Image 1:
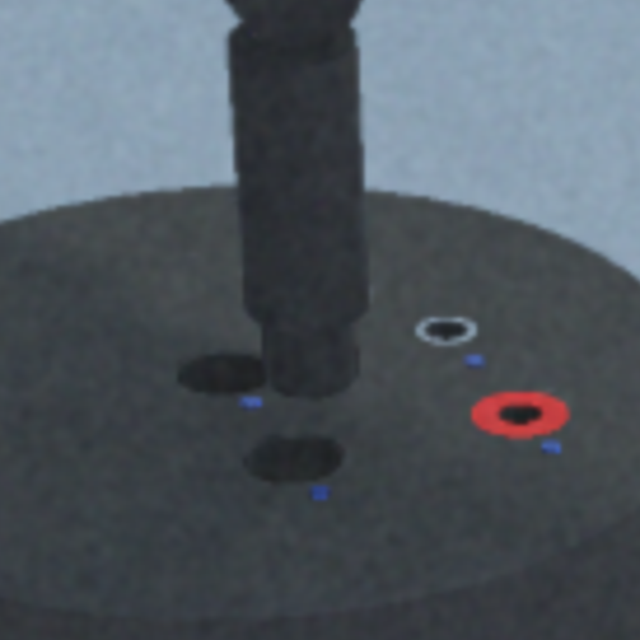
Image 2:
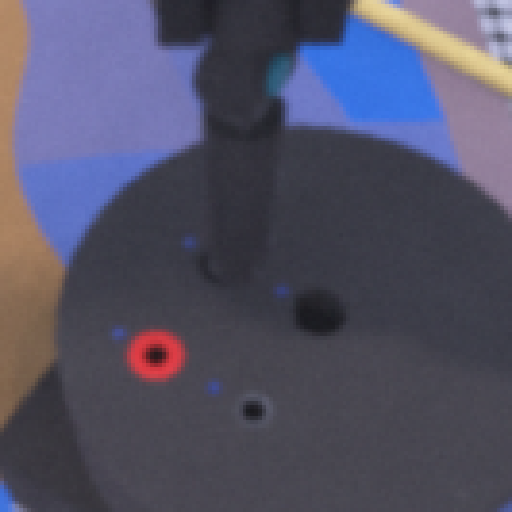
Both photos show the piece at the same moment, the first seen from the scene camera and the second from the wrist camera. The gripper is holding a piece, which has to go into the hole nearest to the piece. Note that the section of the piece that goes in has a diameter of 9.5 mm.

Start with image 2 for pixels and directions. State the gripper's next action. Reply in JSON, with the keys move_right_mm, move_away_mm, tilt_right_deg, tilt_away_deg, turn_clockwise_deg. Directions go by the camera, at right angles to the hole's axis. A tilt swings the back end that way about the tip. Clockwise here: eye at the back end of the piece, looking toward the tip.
{"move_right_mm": -1.9, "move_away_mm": 5.2, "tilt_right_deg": 2, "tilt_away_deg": -3, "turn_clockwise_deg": 0}
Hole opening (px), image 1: (292, 457)
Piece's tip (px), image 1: (311, 376)
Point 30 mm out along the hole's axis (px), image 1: (279, 175)
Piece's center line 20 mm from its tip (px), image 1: (301, 194)
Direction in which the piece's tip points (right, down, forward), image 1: [-0.01, 0.81, 0.59]
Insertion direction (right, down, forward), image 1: [-0.02, 0.84, 0.54]
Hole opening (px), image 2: (225, 262)
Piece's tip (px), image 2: (235, 266)
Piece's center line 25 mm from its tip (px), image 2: (241, 166)
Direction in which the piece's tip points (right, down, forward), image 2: [0.03, 0.45, 0.89]
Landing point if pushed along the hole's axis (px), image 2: (233, 285)
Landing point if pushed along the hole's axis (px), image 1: (314, 433)
